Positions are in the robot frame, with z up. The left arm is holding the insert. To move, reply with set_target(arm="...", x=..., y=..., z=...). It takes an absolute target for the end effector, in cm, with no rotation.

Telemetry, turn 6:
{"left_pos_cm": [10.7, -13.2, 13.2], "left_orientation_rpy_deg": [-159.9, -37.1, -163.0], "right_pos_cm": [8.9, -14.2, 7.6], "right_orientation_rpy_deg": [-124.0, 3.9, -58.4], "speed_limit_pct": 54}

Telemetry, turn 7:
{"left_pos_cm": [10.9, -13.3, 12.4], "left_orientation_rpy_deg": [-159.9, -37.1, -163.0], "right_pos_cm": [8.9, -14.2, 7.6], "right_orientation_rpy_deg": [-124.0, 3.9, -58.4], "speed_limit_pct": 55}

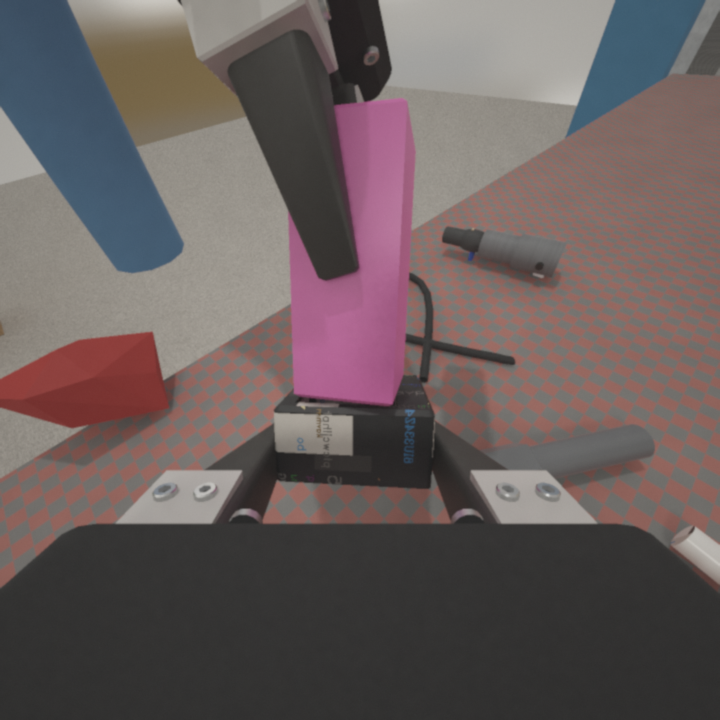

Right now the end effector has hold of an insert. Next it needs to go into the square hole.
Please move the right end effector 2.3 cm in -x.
set_target(arm="right", x=6.6, y=-14.2, z=7.6)
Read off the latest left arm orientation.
[-159.9, -37.1, -163.0]
